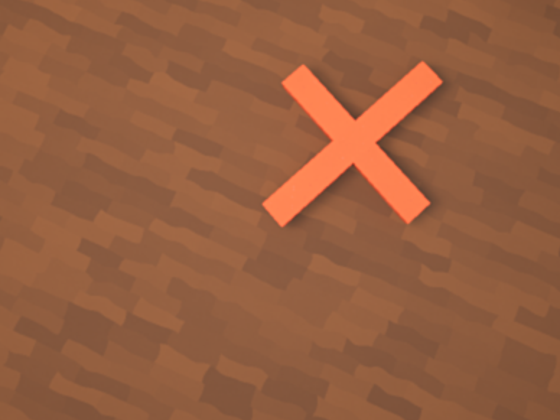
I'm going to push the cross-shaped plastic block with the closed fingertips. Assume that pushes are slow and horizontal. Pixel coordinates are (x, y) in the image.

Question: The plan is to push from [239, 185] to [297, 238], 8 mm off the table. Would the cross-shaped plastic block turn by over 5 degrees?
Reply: Yes
